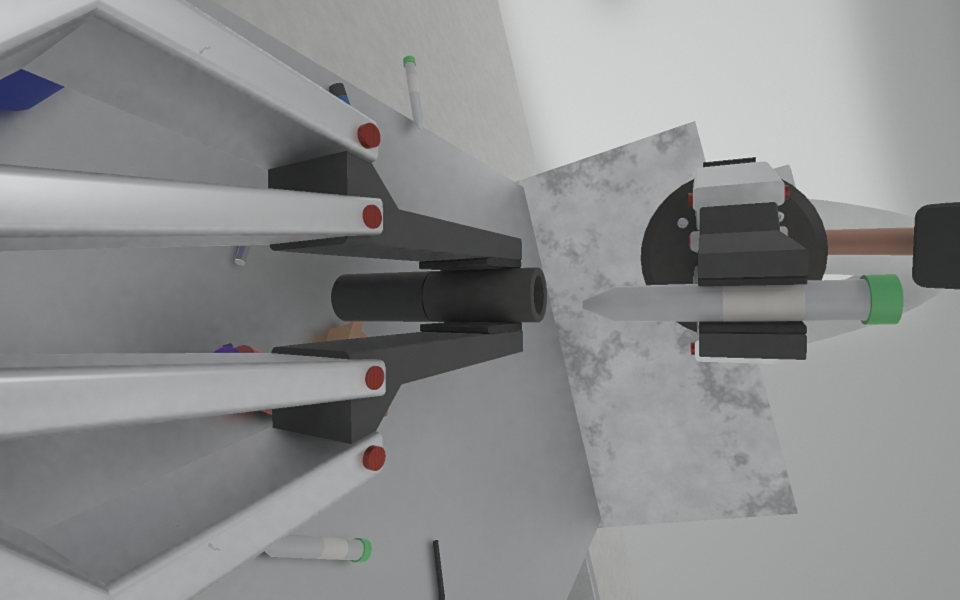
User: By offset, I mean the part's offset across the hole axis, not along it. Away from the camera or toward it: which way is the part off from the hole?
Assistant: away
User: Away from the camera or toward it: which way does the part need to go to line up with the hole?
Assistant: toward
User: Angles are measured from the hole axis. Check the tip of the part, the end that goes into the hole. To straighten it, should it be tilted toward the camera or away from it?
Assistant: Away from it
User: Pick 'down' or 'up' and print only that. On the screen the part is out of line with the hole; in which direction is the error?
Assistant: down
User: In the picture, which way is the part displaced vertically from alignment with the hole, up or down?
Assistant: Down
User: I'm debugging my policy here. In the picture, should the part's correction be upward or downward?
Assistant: Upward
